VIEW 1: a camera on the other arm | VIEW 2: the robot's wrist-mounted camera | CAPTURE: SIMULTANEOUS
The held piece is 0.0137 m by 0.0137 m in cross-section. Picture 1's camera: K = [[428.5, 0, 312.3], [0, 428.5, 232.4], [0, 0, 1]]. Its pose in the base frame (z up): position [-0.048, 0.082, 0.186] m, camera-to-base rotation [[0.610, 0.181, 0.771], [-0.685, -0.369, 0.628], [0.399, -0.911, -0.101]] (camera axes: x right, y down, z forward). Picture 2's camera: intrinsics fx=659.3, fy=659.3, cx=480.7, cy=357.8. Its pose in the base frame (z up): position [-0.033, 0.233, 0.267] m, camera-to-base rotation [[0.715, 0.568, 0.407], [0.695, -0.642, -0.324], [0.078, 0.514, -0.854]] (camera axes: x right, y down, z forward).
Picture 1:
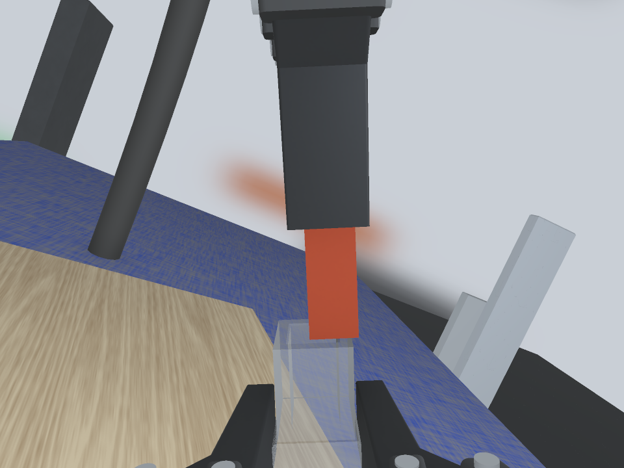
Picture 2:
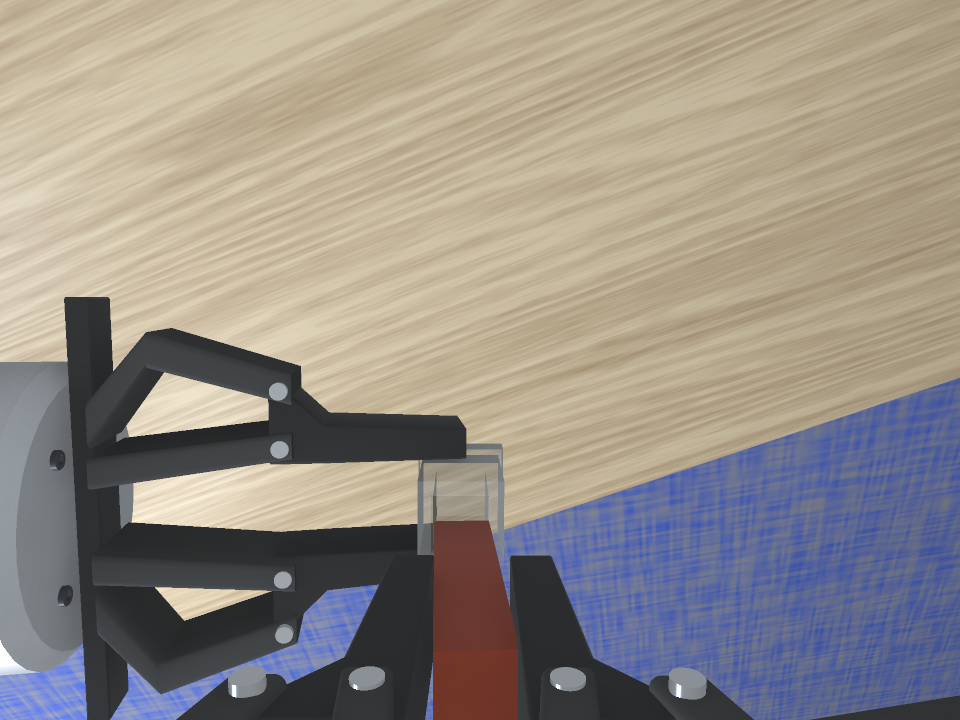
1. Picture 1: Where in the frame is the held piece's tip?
[333, 329]

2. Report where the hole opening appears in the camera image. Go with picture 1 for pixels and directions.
[312, 332]

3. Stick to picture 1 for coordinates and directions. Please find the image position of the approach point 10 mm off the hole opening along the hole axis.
[311, 299]

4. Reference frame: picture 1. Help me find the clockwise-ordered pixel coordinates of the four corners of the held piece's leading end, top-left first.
[309, 323], [354, 321], [358, 337], [309, 339]

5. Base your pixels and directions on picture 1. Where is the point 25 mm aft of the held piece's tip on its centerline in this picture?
[329, 245]

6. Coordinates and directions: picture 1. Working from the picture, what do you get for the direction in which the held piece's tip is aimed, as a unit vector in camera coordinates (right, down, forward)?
[0.05, 0.99, 0.13]

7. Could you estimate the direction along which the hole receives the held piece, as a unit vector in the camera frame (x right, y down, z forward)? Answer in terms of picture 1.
[0.03, 0.99, 0.17]

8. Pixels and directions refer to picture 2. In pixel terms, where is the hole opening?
[460, 523]

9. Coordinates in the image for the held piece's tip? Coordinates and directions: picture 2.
[461, 547]

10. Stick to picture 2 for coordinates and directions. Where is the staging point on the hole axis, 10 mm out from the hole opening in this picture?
[460, 538]

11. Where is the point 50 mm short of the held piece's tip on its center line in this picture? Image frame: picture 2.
[472, 652]

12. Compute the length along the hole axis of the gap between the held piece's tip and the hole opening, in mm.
0.5 mm

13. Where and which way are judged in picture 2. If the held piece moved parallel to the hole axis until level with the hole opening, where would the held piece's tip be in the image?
[461, 546]

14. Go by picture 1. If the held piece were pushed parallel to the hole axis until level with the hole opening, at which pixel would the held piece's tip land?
[333, 331]

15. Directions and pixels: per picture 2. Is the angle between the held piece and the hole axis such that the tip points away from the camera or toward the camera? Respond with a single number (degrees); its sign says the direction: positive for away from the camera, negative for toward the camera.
+1

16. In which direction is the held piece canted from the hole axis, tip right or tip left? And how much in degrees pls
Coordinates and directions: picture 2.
Left, 2°

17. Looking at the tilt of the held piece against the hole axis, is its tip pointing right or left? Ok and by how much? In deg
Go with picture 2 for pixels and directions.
Left, 2°

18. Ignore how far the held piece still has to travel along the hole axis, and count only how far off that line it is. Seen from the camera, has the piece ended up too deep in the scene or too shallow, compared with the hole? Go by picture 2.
Too deep

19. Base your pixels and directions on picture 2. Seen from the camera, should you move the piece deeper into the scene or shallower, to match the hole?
Shallower

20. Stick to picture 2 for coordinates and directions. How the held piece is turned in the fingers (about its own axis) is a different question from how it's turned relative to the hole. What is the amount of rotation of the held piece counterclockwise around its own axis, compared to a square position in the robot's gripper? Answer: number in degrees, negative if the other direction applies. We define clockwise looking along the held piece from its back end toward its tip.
0
